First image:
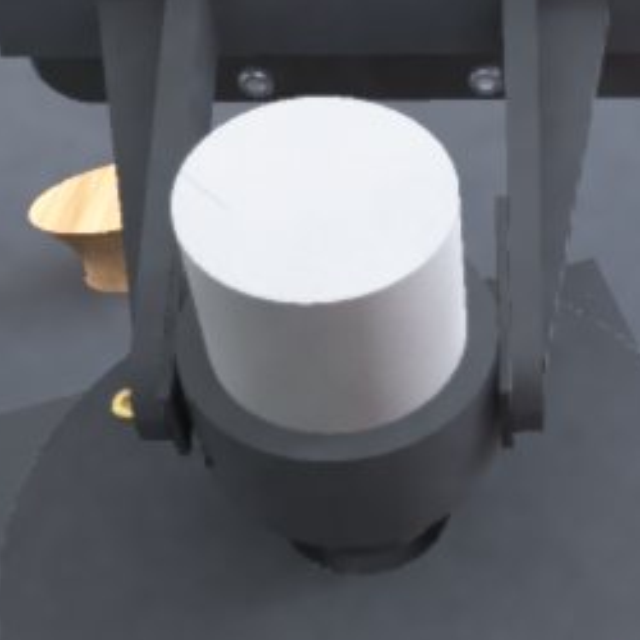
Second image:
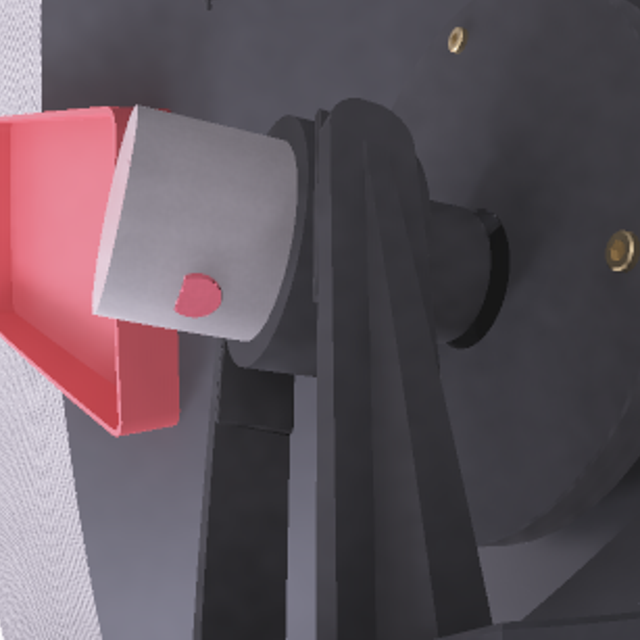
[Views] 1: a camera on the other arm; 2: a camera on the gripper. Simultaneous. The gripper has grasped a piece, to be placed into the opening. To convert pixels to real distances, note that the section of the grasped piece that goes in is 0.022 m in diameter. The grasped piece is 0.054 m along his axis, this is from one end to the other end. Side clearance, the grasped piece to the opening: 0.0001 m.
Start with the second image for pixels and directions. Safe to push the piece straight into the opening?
Yes. It's lined up and straight, so guide it straight in.
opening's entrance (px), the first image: x=366, y=501
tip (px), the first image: x=363, y=489
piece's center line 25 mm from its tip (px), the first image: x=344, y=371
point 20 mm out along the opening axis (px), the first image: x=350, y=411
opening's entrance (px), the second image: x=468, y=278
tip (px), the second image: x=454, y=275
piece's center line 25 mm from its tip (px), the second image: x=308, y=249
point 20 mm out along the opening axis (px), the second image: x=356, y=257
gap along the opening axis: 2.7 mm
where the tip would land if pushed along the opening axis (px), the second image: x=468, y=278
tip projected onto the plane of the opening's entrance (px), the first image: x=365, y=501
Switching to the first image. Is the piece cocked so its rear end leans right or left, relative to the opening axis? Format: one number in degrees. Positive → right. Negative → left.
0
